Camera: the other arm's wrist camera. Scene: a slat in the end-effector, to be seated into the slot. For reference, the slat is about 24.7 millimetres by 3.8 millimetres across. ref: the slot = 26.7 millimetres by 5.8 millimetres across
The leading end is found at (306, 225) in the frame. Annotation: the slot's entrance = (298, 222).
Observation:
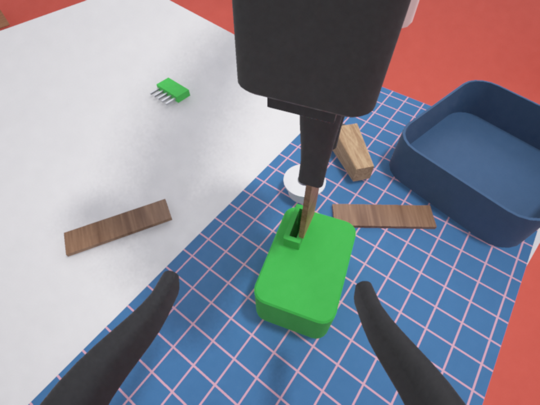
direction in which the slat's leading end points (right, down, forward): [-0.01, 0.62, 0.79]
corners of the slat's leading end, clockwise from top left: (309, 212), (314, 214), (303, 238), (298, 237)
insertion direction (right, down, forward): [0.00, 0.59, 0.81]

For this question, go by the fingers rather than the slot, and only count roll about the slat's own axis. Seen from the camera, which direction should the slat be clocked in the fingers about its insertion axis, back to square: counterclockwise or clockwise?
counterclockwise

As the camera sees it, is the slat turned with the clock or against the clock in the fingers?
with
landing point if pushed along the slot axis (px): (306, 225)
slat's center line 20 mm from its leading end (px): (309, 209)
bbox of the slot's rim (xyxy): [289, 208, 306, 238]

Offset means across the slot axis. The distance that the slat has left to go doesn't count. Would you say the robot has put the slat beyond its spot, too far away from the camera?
No

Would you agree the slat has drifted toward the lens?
Yes
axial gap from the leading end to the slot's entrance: 0.7 mm
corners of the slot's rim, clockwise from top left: (299, 208), (306, 210), (296, 238), (289, 235)
